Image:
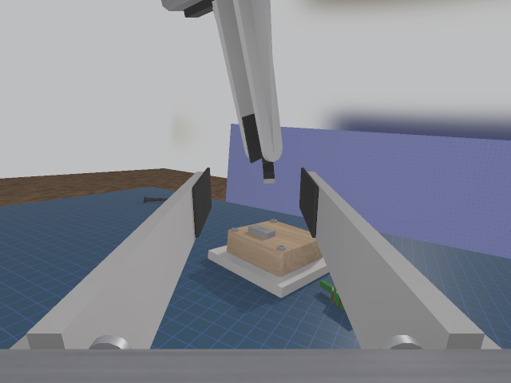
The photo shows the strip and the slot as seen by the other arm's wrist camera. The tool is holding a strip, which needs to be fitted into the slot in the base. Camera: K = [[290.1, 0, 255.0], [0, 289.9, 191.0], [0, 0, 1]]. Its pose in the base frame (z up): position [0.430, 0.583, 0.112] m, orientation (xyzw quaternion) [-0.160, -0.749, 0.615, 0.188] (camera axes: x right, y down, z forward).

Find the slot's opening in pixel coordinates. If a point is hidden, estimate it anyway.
(261, 228)

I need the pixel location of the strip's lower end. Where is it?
(269, 183)

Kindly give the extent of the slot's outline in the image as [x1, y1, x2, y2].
[256, 226, 267, 230]

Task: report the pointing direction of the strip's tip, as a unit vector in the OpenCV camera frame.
[0.09, 0.99, 0.08]

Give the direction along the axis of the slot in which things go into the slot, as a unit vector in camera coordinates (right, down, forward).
[-0.08, 0.98, 0.17]

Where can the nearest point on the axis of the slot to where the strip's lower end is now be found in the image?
(266, 182)

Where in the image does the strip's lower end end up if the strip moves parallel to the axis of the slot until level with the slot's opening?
(265, 229)

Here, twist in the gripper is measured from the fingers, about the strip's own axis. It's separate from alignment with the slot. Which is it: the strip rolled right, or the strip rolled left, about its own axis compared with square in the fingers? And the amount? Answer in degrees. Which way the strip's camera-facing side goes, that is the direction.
Can't tell exactly from this view: somewhere between 18 deg left and 19 deg right. A closer look or another angle would help.

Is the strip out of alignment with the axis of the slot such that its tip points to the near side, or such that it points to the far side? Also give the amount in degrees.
Near side, 5 deg

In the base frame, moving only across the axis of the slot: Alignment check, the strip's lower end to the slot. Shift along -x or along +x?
+x

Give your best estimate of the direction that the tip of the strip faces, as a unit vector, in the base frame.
[-0.11, 0.17, -0.98]

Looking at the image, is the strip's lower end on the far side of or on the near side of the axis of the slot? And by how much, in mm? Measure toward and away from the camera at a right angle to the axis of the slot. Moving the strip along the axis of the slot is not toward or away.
Unclear from this view: somewhere between 4.0 mm to the near side and 9.0 mm to the far side. I'd look again from closer, or from another side.

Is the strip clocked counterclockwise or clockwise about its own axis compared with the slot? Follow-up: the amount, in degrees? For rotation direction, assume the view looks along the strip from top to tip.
Unclear from this view: probably between 21 deg clockwise and 15 deg counterclockwise. I'd look again from closer, or from another side.

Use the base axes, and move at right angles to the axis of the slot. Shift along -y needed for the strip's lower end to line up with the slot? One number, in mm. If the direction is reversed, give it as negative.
2.1

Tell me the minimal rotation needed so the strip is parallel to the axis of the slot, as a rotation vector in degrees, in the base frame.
[-10, -6, 0]

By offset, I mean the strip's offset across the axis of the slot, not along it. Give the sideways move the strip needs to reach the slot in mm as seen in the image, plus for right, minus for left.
-3.0 mm

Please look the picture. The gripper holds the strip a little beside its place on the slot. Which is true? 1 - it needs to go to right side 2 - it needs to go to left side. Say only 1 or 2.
2

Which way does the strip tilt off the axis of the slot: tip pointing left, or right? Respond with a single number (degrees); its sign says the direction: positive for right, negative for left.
10

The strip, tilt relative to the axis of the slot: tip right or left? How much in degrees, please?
Right, 10 deg
